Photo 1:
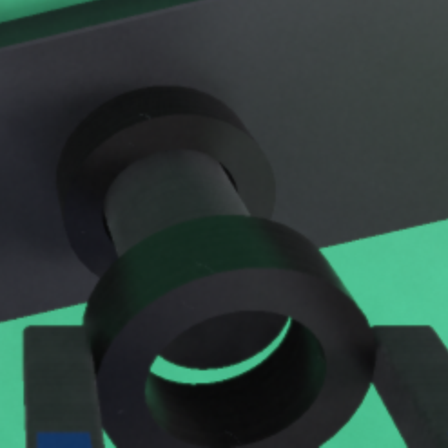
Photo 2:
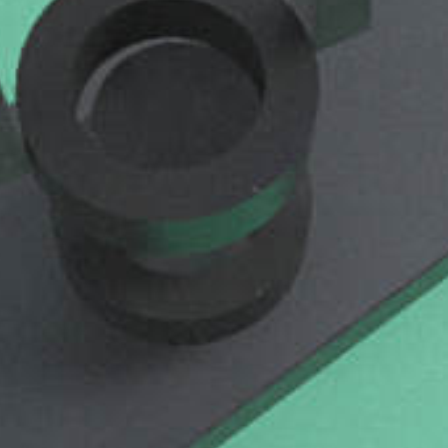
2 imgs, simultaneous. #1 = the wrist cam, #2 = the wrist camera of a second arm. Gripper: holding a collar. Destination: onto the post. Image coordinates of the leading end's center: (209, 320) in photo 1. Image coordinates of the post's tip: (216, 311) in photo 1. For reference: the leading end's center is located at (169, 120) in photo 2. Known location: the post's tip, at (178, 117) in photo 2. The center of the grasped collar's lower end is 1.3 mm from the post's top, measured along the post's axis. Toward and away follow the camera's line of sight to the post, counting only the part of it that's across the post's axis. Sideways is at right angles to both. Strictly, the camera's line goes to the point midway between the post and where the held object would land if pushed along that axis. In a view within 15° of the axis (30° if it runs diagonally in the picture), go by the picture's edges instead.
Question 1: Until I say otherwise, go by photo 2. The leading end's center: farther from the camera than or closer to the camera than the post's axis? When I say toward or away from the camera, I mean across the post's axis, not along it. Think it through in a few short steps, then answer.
Photo 2: leading end at (169, 120), post at (178, 117)
Photo 1: leading end at (209, 320), post at (216, 311)
Let g be the gap along the axis, d the offset away from photo 2's camera, and s the offset to the right in photo 2
s ≈ -1.2 mm
In photo 2 it looks -0.3 mm out along the axis: 0.45 g + 0.9 d + 0.01 s = -0.3
In photo 1 it looks 0.8 mm out along the axis: 0.72 g - 0.49 d + 0.49 s = 0.8
Solving: g = 1.3 mm, d = -1.0 mm
Answer: Closer
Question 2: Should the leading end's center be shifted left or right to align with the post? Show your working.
Leading end at (169, 120), post at (178, 117)
Gap along the axis ≈ 1.3 mm
Pushed straight on, it lands at (169, 124)
Its miss has a component of 8.7 px left
Scale that way ≈ 7.52 px/mm
Offset = 8.7 / 7.52 = 1.2 mm
Answer: Right
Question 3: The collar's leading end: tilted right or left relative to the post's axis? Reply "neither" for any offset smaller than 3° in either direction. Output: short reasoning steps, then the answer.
Leading end at (169, 120)
10 mm back along its center line: (168, 85)
If it were straight, that would be at (168, 85)
The difference has a component of 0.1 px right
At about 7.88 px/mm, that's 0.1 / 7.88 = 0.0 mm
Its rear end leans asin(0.0 / 10) = 0° that way
Answer: neither
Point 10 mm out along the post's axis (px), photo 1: (240, 363)
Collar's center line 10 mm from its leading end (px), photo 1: (232, 374)
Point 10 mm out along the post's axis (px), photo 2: (177, 82)
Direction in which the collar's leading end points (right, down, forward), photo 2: [-0.03, 0.48, 0.88]
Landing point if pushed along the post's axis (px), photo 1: (207, 314)
